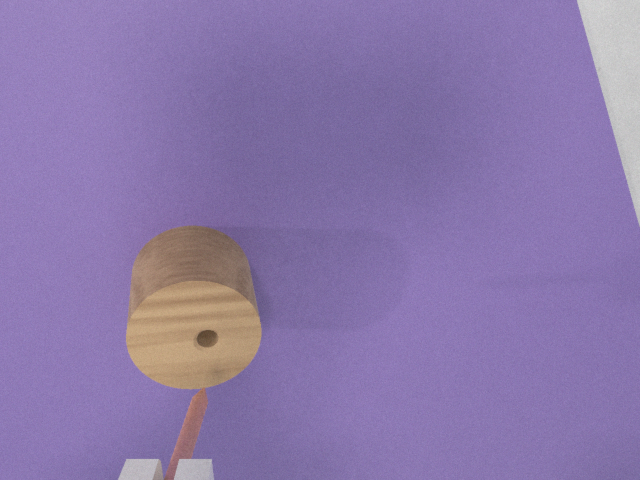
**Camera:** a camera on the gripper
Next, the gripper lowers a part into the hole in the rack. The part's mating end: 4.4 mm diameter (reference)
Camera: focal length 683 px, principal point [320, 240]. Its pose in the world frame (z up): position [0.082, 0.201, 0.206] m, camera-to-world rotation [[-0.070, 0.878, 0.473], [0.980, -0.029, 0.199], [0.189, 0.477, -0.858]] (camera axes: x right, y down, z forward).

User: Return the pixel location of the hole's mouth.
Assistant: [207, 340]

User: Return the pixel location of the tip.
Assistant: [204, 388]

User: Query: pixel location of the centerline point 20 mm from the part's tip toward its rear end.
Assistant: [190, 430]

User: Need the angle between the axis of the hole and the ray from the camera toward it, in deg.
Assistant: 37°

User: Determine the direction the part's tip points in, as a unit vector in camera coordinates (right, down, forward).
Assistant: [0.01, -0.32, 0.95]

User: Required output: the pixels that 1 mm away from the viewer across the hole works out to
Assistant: 2.6

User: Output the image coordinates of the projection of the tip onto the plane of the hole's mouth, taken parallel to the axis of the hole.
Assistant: [200, 336]

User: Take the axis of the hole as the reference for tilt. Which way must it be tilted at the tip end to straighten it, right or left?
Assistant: left

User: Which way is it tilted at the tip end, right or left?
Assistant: right

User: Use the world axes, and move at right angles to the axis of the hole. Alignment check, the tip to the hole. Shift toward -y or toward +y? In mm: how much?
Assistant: +y, 2 mm

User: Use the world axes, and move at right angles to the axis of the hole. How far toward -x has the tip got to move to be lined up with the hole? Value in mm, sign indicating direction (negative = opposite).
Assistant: -2

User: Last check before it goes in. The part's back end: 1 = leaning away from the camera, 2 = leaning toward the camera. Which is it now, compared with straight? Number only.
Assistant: 2

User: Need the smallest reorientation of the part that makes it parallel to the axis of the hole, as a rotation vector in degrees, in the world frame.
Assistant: [-12, 10, 0]

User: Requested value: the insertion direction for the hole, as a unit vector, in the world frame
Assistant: [0.00, 0.00, -1.00]

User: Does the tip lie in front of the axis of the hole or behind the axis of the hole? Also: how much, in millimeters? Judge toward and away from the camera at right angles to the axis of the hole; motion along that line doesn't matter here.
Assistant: In front, 2 mm

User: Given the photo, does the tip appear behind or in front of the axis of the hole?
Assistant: In front

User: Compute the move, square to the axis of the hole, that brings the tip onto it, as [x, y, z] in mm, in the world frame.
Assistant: [1.9, 2.1, 0.0]
